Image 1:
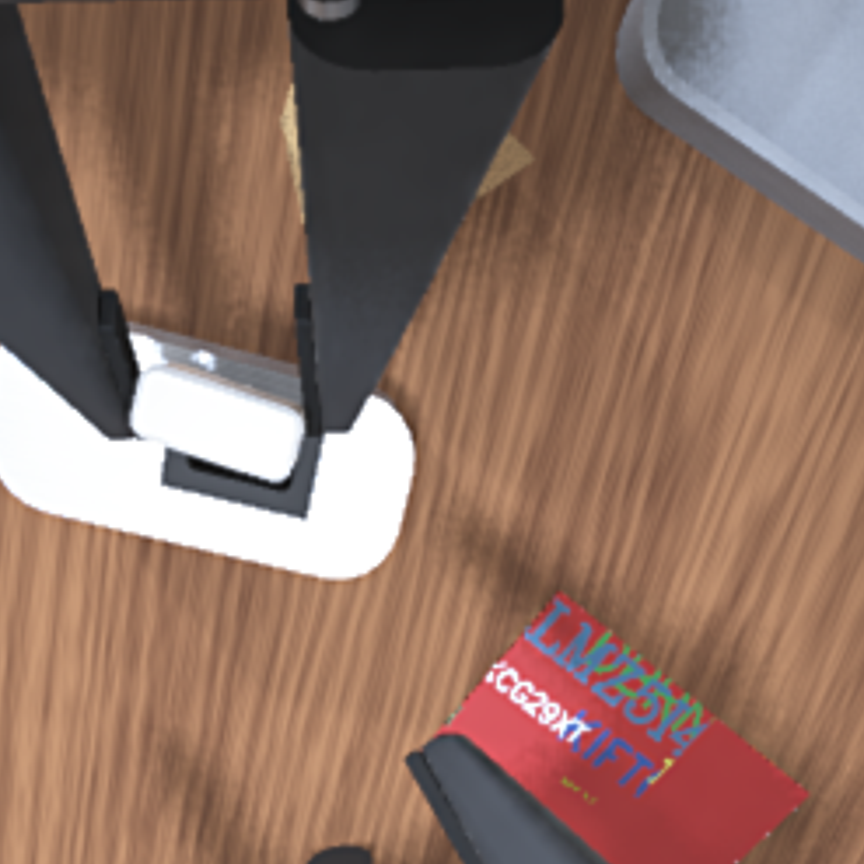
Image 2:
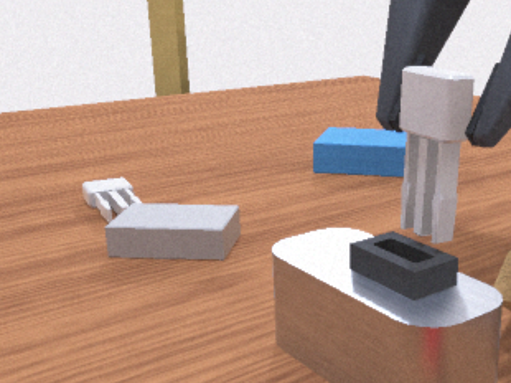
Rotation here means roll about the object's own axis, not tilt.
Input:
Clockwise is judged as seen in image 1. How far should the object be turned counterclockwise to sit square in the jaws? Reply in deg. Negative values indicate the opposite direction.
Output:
19.5

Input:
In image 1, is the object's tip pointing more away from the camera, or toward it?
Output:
away

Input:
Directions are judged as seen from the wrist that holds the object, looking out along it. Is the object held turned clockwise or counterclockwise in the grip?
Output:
clockwise

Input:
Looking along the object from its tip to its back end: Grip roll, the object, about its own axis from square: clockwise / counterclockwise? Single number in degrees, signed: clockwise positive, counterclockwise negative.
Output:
-19.5

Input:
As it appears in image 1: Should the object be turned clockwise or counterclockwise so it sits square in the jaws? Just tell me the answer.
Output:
counterclockwise
